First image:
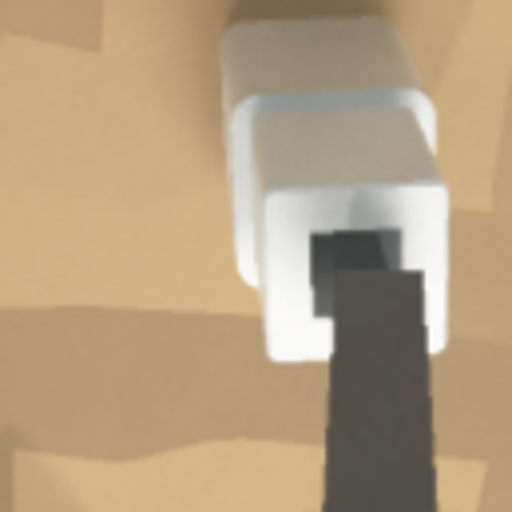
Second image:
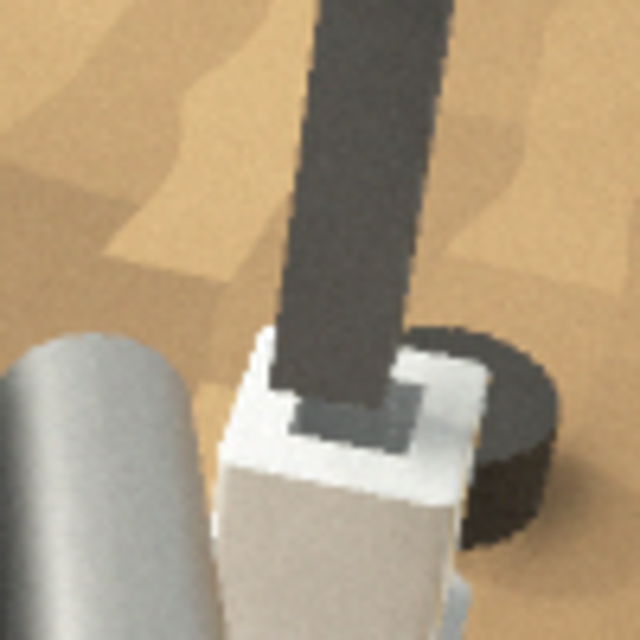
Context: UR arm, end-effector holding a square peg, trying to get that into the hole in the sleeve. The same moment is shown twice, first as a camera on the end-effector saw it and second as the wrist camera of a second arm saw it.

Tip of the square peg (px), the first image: (379, 310)
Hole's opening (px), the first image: (357, 274)
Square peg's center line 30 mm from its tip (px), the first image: (379, 451)
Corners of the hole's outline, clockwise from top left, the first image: (309, 232), (403, 227), (403, 315), (311, 320)
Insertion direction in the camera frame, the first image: [-0.10, -0.54, 0.84]
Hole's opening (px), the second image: (357, 408)
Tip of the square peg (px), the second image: (332, 374)
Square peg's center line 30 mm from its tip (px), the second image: (383, 28)
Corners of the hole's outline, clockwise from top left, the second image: (309, 362), (426, 384), (406, 457), (286, 433)
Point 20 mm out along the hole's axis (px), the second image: (387, 205)
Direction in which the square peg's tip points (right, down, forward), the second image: [-0.03, 0.83, 0.55]
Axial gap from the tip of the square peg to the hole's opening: 4.4 mm
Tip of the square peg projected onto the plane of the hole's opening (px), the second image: (326, 417)
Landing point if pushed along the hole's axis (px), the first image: (374, 292)

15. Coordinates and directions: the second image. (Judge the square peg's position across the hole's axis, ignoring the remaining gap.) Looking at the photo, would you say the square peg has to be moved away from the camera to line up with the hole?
Yes

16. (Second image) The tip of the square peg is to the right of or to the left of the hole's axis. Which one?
Left

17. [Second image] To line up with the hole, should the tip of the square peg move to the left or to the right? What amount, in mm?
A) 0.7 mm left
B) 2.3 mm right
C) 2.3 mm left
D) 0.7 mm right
B

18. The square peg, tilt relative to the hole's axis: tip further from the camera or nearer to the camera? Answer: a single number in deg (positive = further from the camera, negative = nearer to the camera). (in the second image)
-7

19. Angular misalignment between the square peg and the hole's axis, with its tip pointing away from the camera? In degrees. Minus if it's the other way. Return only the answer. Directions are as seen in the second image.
-7

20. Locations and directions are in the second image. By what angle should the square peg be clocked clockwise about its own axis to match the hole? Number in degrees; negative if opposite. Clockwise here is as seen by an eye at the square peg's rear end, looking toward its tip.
0
